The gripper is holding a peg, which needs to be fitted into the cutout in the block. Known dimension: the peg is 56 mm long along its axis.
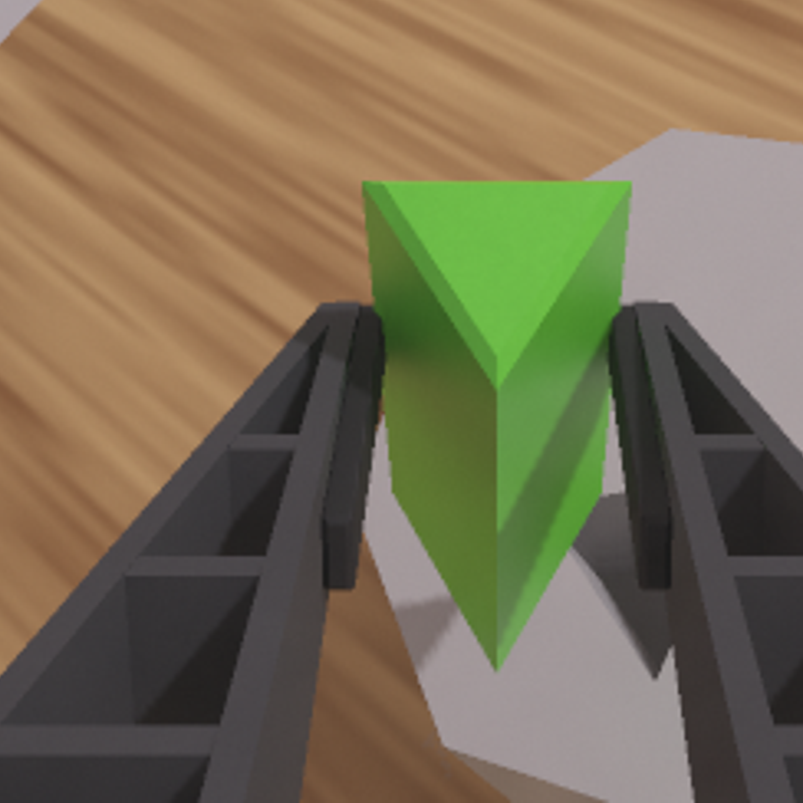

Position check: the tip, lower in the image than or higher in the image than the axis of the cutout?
Lower
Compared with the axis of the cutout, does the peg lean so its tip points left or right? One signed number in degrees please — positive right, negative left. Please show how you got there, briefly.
Tip at [496, 554]
50 mm back along its center line: [496, 278]
If it were straight, that would be at [273, 311]
The difference has a component of 210.9 px right
At about 11.92 px/mm, that's 210.9 / 11.92 = 17.7 mm
Its back end leans asin(17.7 / 50) = 21° that way, so its tip points left
So: -21
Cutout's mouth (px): [646, 550]
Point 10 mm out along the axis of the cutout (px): [619, 513]
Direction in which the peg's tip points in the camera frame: [0.00, 0.67, 0.74]
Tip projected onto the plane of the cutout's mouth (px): [560, 623]
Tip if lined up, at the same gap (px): [591, 475]
